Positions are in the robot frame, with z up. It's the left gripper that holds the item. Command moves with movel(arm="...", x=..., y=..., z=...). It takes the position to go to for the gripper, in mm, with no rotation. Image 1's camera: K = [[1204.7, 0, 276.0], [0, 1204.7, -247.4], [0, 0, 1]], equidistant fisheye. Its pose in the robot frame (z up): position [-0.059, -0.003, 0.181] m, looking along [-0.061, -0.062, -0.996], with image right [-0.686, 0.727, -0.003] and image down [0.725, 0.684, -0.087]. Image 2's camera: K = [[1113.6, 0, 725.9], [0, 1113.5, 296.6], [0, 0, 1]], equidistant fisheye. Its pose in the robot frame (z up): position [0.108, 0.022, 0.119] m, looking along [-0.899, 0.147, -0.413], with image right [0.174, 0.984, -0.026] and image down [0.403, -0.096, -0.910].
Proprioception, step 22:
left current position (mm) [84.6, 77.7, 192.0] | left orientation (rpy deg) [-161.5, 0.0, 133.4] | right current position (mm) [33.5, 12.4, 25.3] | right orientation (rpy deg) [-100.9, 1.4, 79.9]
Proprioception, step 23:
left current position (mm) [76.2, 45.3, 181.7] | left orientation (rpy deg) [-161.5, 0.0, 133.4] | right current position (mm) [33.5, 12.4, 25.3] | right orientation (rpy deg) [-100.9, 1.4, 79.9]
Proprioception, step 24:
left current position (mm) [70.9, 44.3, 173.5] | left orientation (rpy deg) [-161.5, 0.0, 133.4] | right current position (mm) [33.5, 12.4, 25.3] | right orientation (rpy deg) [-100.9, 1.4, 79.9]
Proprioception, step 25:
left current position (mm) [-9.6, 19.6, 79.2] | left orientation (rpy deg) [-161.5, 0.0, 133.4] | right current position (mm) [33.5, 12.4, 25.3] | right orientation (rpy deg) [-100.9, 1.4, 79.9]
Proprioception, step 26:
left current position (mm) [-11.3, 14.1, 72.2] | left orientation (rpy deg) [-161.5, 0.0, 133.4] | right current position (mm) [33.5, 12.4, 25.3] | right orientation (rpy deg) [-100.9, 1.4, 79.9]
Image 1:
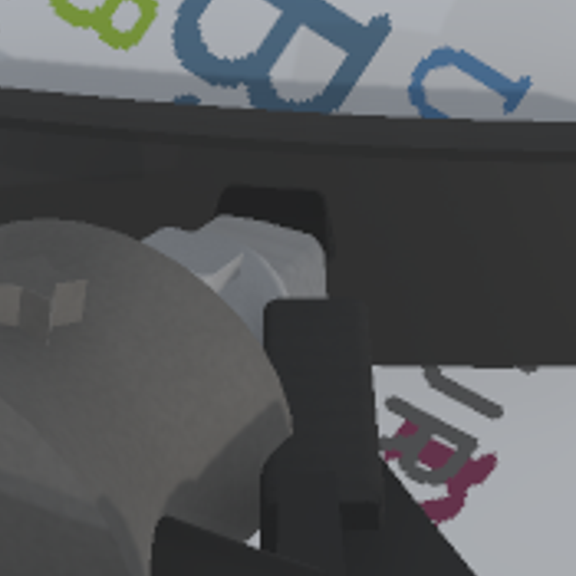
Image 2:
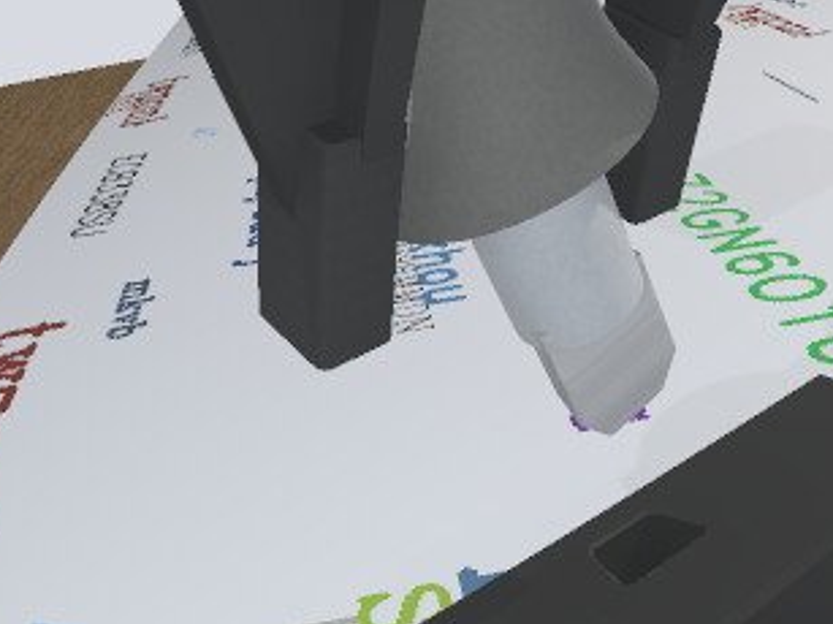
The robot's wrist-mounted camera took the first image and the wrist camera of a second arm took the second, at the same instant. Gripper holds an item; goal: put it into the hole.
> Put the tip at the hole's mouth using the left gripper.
movel(arm="left", x=-7.8, y=15.2, z=50.8)
